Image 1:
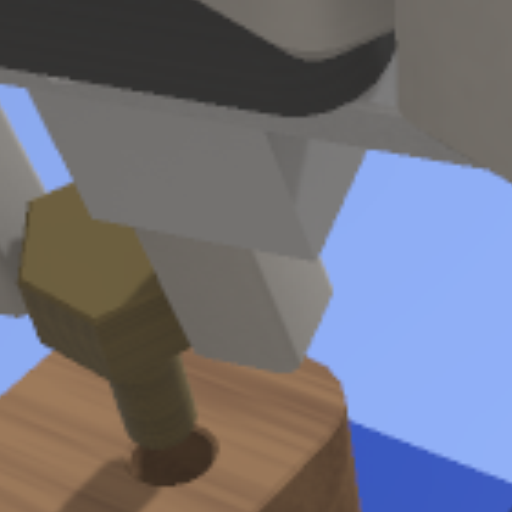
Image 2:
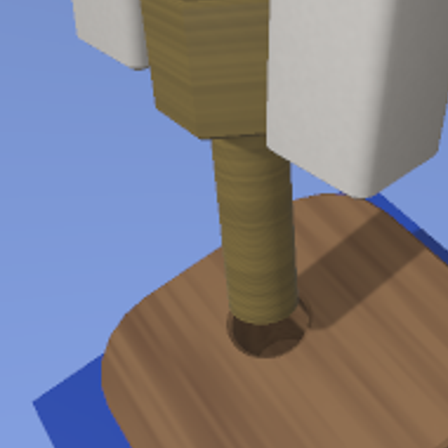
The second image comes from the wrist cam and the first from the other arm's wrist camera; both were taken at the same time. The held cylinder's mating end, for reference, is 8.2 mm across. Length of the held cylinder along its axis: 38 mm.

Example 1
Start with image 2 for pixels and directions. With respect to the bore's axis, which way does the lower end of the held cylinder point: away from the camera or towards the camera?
Towards

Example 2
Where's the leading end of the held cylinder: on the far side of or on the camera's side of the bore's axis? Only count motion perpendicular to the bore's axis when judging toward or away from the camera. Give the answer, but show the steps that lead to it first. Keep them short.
Image 2: lower end at (263, 301), bore at (269, 319)
Image 1: lower end at (160, 416), bore at (171, 454)
Let g be the gap along the axis, d the offset away from image 2's camera, and s the offset to the right in image 2
s ≈ 0.1 mm
In image 2 it looks 2.1 mm out along the axis: 0.53 g + 0.85 d = 2.1
In image 1 it looks 4.3 mm out along the axis: 0.76 g - 0.58 d - 0.29 s = 4.3
Solving: g = 5.1 mm, d = -0.7 mm
=> Camera's side

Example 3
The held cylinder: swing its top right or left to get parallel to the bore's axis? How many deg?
12° left
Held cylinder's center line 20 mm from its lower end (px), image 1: (132, 329)
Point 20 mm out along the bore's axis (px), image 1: (143, 316)
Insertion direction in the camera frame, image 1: [0.07, 0.77, 0.64]
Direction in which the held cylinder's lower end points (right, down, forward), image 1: [0.03, 0.48, 0.88]
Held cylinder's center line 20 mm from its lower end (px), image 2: (250, 149)
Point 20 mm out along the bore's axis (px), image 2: (233, 221)
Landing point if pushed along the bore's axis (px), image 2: (271, 323)
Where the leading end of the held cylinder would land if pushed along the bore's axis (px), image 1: (167, 451)
